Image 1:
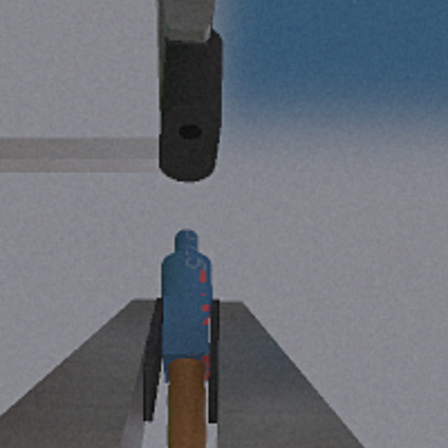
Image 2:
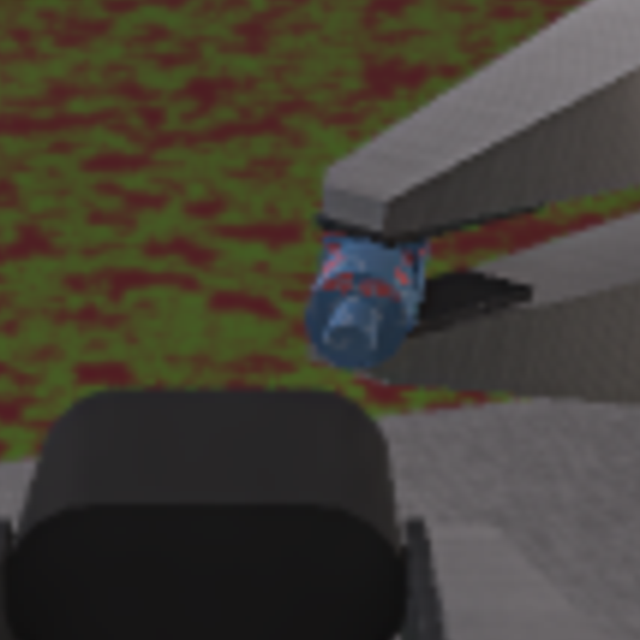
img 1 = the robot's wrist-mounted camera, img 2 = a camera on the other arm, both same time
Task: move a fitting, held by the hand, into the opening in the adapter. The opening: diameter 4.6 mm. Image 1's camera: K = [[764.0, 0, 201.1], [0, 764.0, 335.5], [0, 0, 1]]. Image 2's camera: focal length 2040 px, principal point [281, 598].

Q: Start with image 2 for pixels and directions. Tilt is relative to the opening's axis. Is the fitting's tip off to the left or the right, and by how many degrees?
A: The left, 8°
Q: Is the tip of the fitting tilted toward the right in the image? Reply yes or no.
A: no
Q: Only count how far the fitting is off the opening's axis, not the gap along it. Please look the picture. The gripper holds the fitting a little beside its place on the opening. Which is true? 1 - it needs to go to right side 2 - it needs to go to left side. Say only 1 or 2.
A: 2
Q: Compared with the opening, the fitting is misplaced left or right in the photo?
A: Right
